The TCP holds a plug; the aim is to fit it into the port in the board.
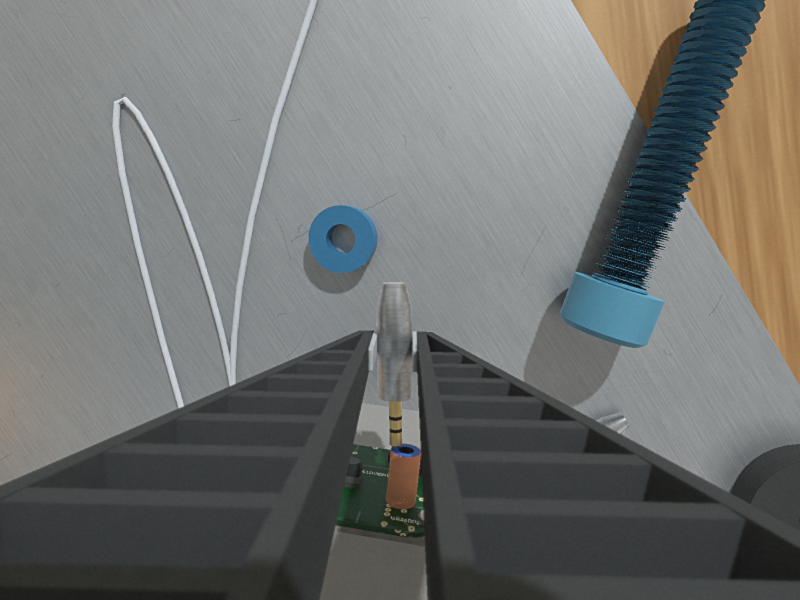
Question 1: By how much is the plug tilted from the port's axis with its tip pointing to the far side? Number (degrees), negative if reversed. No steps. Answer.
-3
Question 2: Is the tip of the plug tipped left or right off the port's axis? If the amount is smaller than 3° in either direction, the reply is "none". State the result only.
right
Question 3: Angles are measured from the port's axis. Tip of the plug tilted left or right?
Right
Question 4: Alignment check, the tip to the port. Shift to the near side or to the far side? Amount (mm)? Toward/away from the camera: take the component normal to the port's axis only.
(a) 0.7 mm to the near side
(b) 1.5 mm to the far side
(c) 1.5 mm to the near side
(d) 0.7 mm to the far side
c
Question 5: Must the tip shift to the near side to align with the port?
yes
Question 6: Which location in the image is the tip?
(395, 445)
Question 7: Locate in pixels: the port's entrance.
(406, 450)
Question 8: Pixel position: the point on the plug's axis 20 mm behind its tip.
(395, 374)
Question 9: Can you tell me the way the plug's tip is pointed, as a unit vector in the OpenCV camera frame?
[0.01, 0.99, 0.12]
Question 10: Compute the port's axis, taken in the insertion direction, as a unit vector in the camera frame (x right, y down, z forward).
[-0.10, 0.98, 0.18]
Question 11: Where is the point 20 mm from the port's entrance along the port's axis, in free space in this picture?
(413, 380)
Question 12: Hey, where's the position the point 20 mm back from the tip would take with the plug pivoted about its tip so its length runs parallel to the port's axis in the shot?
(402, 376)
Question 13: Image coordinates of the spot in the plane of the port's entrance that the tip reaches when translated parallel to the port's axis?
(395, 446)
